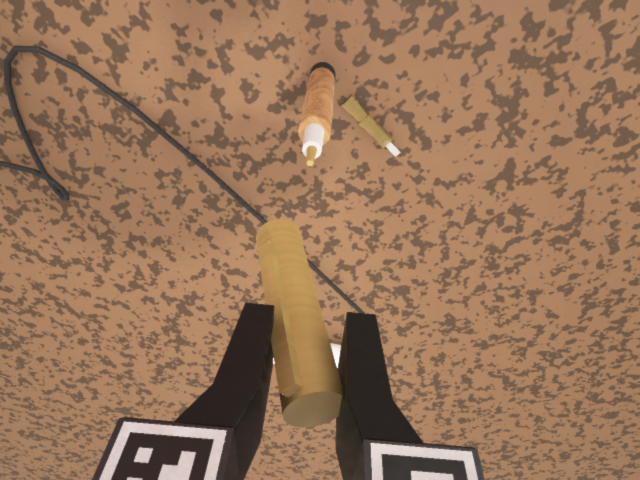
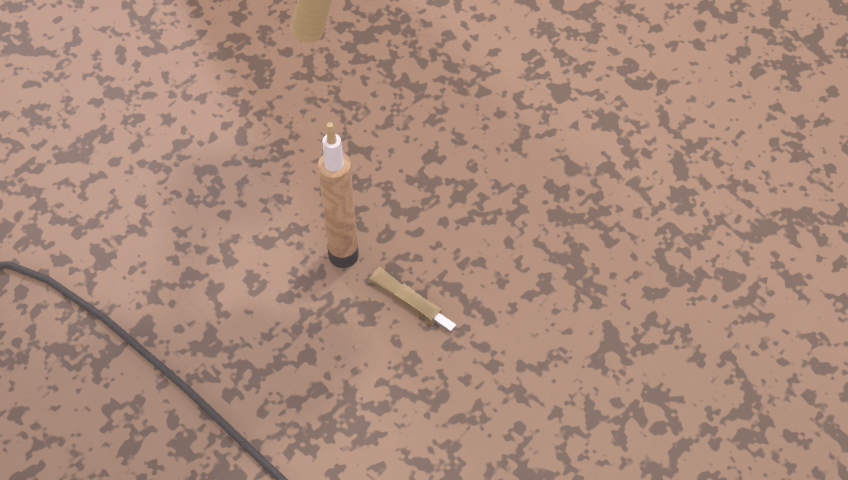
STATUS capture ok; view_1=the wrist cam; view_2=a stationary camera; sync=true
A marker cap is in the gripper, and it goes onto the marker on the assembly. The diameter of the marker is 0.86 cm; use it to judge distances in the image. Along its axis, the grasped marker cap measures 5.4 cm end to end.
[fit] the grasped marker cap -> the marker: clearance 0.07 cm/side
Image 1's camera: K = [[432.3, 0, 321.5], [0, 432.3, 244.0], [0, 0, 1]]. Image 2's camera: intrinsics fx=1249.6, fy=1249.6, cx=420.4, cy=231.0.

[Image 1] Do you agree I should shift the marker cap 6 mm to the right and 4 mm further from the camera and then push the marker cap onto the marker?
Not yet. Tilt the marker cap's tail end 15° to the left, pivoting on its leading end. Then make that move, and slide it straight on.
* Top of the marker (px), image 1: (310, 163)
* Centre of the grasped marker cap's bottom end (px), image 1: (278, 236)
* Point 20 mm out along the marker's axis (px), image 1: (306, 190)
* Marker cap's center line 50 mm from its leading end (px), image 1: (311, 392)
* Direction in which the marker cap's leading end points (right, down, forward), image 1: [-0.21, -0.63, 0.75]
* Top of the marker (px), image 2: (330, 124)
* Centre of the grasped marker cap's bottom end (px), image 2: (306, 30)
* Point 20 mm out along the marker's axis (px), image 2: (327, 94)
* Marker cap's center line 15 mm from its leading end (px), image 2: (313, 4)
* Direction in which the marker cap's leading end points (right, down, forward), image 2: [-0.25, 0.52, 0.81]
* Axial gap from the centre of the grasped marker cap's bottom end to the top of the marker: 53 mm
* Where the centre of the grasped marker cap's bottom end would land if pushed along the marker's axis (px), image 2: (316, 115)
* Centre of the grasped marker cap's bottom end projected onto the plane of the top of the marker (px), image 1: (295, 150)
